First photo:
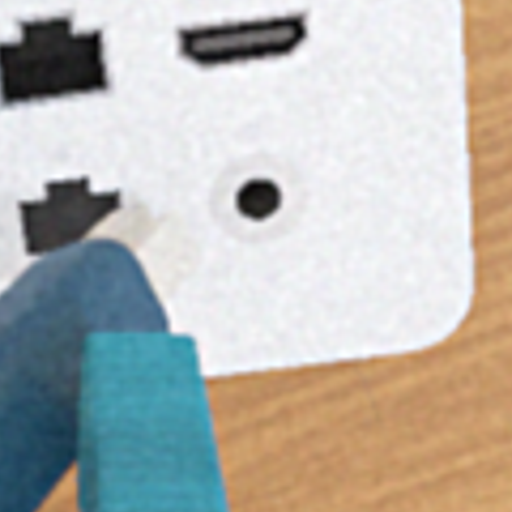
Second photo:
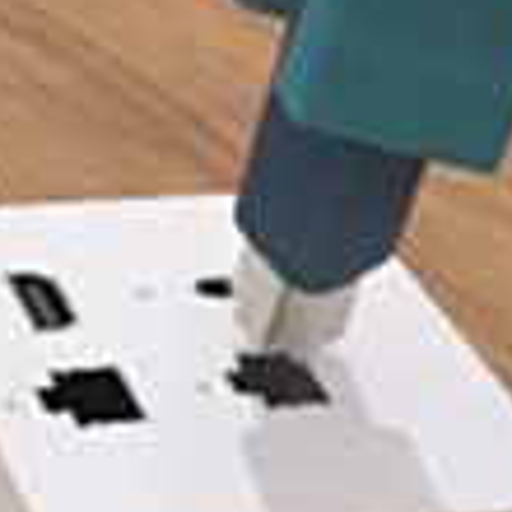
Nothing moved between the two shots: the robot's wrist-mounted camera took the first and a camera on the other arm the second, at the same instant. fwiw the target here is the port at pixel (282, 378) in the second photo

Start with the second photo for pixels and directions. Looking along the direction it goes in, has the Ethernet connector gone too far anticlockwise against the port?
Yes
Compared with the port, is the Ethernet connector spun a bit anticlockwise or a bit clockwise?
anticlockwise
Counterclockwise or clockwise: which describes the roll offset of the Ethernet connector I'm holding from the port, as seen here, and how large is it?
Counterclockwise, 23°.
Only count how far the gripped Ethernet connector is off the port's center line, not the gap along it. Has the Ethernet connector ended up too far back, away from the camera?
Yes
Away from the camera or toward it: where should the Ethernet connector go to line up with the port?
Toward it
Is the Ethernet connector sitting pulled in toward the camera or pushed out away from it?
Pushed out away from the camera, 9 mm.
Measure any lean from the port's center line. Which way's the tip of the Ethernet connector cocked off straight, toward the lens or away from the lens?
Away
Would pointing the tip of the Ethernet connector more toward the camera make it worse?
No
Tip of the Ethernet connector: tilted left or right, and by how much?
Left by 8°
